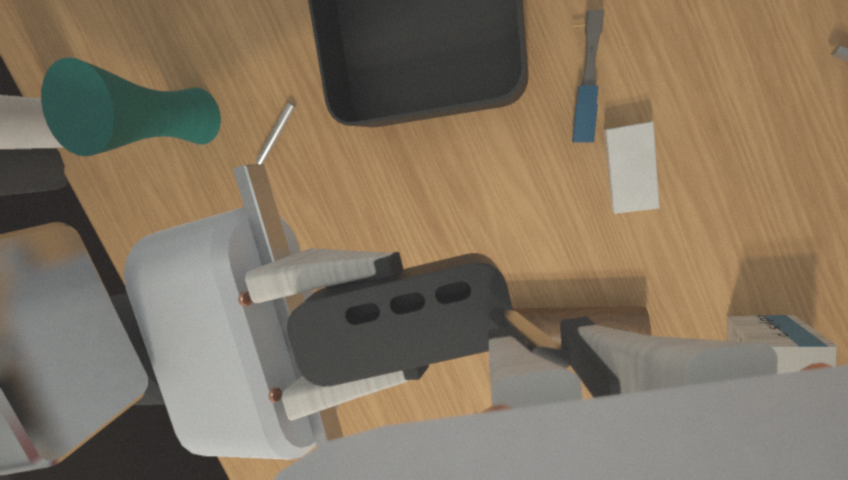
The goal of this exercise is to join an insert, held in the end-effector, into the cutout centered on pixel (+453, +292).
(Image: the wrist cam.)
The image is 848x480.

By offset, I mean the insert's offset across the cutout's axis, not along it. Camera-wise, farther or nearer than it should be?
Farther
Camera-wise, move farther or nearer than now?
Nearer
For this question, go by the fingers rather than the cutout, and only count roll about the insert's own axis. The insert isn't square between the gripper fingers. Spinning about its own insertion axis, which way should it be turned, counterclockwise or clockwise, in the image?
counterclockwise
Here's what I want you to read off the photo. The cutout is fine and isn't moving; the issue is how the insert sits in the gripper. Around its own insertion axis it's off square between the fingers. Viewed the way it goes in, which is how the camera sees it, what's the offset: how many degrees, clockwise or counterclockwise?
19 degrees clockwise
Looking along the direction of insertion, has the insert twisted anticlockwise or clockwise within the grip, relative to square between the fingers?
clockwise
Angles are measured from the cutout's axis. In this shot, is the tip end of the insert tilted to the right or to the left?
It's tilted to the left.
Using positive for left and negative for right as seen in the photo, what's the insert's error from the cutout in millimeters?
-11.8 mm
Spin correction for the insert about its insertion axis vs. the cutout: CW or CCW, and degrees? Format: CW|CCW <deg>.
CCW 25
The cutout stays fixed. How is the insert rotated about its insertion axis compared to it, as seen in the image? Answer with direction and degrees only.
clockwise 25 degrees
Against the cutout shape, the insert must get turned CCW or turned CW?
CCW
